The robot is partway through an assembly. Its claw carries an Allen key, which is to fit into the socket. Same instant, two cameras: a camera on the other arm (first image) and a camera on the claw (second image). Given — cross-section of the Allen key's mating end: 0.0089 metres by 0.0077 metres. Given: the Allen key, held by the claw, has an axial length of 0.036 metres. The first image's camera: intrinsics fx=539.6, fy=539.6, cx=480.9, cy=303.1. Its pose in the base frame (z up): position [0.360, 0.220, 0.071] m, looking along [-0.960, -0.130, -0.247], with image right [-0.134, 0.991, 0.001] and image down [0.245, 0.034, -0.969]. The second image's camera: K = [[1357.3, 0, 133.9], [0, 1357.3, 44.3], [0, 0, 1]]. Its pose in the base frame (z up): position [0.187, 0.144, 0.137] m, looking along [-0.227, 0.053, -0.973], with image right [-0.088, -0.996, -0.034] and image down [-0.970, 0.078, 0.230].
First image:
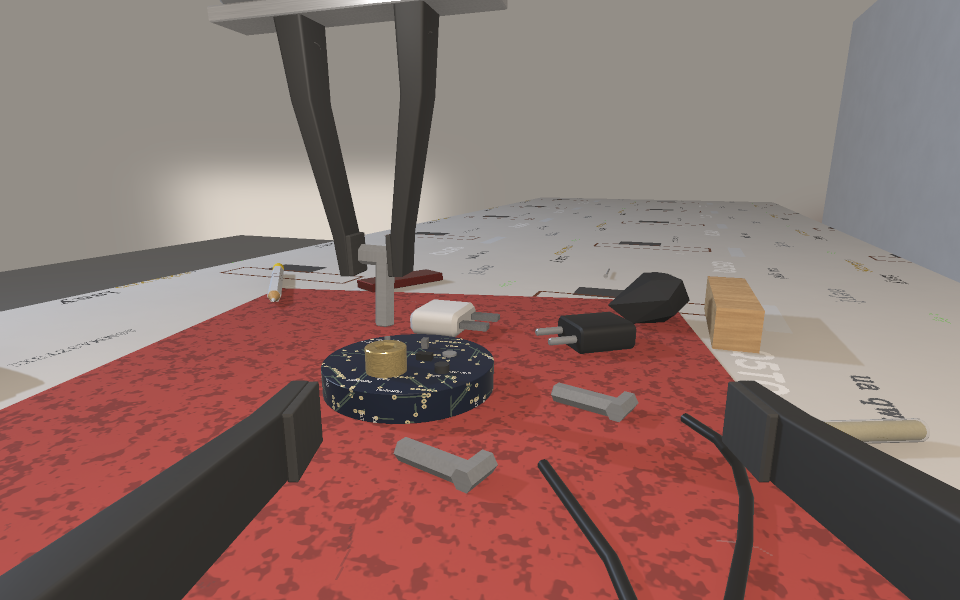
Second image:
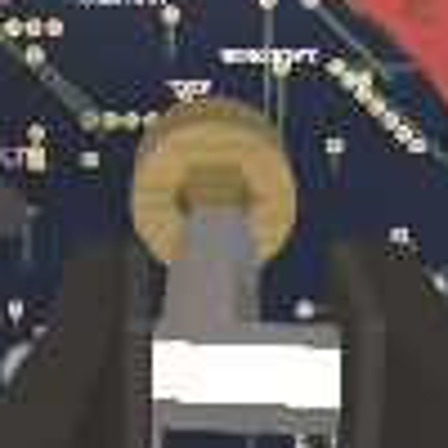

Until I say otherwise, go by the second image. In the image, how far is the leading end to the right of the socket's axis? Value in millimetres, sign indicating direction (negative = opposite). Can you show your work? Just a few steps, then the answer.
Leading end at (215, 237), socket at (213, 204)
Gap along the axis ≈ 10.4 mm
Pushed straight in, it lands at (213, 204)
Its miss has a component of 0.1 px left
Scale that way ≈ 8.82 px/mm
Offset = 0.1 / 8.82 = 0.0 mm
Answer: 0.0
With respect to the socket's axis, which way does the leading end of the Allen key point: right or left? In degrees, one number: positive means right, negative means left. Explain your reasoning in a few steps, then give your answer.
Leading end at (215, 237)
30 mm back along its center line: (206, 368)
If it were straight, that would be at (224, 368)
The difference has a component of 18.1 px left
At about 11.83 px/mm, that's 18.1 / 11.83 = 1.5 mm
Its back end leans asin(1.5 / 30) = 3° that way, so its leading end points right
Answer: +3
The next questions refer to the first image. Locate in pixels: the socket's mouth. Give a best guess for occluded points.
(385, 346)
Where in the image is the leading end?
(384, 324)
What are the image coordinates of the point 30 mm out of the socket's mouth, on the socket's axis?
(382, 281)
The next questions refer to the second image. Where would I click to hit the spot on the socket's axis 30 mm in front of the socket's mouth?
(221, 316)
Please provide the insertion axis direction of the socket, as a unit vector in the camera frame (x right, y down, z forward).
[0.03, -0.23, 0.97]
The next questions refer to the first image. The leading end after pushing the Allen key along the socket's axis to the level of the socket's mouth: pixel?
(385, 346)
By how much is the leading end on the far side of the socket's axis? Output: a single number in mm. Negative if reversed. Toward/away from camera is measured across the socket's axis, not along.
0.0
